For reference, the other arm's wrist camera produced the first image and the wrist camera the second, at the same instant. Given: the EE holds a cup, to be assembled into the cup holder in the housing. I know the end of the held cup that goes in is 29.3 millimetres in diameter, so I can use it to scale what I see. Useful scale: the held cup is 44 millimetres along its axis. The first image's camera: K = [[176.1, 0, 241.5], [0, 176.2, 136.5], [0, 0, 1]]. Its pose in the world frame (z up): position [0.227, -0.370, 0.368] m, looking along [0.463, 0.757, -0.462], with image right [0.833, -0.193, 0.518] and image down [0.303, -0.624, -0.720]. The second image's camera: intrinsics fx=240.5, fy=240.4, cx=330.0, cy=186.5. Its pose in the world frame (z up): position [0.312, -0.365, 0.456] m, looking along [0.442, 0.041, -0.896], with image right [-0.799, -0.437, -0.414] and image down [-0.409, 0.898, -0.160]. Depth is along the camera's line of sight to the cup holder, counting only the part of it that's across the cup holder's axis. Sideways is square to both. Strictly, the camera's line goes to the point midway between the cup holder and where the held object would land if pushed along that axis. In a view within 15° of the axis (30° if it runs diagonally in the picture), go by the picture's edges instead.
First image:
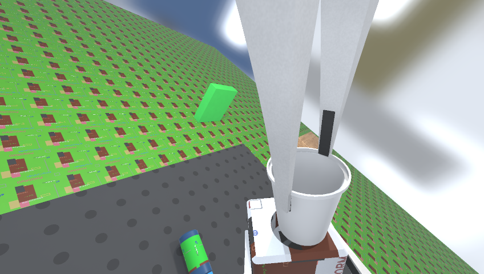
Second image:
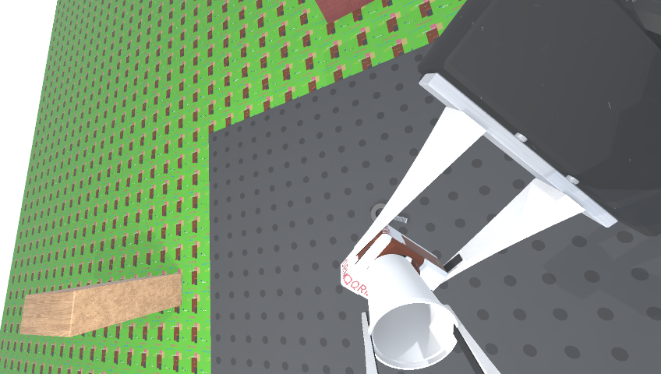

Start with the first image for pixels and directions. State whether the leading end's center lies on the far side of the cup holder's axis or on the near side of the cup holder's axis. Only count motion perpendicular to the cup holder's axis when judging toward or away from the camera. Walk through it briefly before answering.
The first image: leading end at (301, 222), cup holder at (295, 225)
The second image: leading end at (389, 274), cup holder at (394, 275)
Let g be the gap along the axis, d the offset away from the first image's camera, and s the offset to the right in the first image
s ≈ 3.2 mm
In the first image it looks 2.0 mm out along the axis: 0.63 g + 0.77 d - 0.01 s = 2.0
In the second image it looks -2.7 mm across the axis (right is positive): -0.98 d - 0.21 s = -2.7
Solving: g = 0.7 mm, d = 2.1 mm
=> far side
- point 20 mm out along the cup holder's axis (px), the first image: (297, 201)
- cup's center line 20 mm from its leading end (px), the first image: (303, 200)
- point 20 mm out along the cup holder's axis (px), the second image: (403, 299)
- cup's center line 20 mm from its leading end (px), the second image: (398, 298)
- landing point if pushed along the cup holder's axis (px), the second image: (389, 273)
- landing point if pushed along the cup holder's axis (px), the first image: (301, 223)
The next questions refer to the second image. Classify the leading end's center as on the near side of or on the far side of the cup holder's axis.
near side
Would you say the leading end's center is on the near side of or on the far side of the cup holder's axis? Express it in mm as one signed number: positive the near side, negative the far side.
2.6
